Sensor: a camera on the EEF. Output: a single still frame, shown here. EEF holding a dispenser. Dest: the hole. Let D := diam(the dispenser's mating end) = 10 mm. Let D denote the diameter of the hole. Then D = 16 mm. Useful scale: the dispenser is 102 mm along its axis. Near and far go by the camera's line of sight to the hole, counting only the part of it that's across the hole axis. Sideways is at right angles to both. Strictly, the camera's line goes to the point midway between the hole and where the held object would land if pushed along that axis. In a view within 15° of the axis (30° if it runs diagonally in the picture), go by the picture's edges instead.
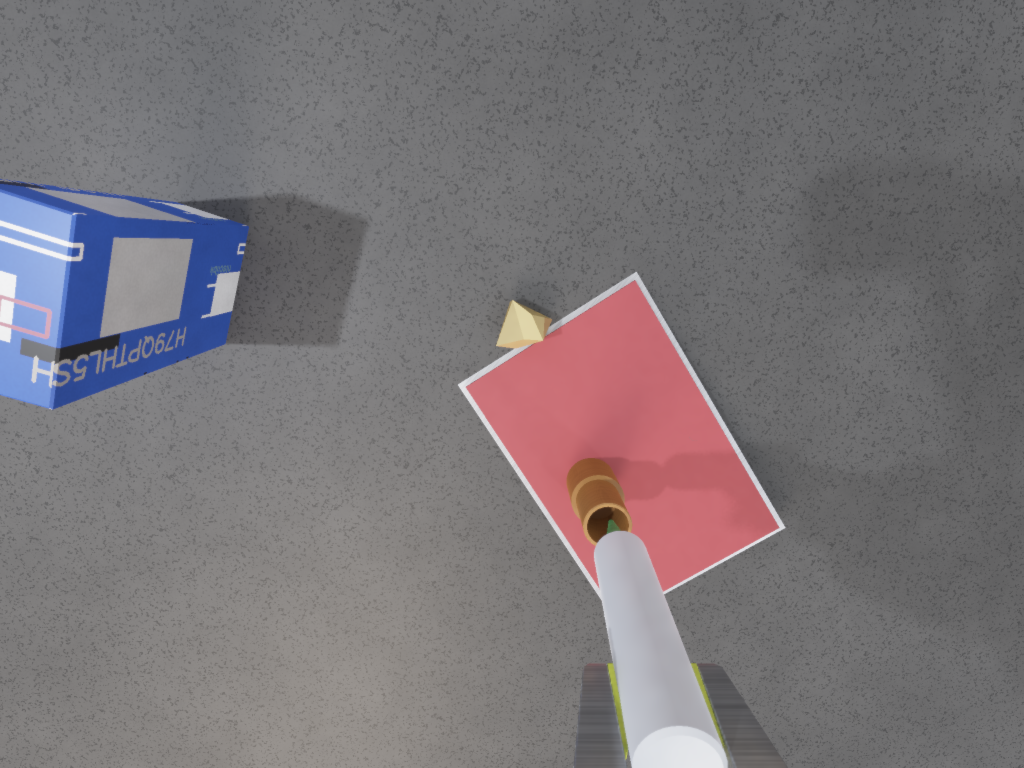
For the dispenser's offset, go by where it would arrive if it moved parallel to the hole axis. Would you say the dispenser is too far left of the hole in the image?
No
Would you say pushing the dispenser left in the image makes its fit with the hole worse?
No
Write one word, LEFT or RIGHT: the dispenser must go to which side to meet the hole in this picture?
LEFT
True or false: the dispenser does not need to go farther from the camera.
False
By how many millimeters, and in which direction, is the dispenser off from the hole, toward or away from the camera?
3 mm toward the camera
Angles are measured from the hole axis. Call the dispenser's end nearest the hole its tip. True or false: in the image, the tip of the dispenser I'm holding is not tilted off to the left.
True
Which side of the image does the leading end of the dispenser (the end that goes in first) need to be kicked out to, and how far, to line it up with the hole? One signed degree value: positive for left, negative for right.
3°
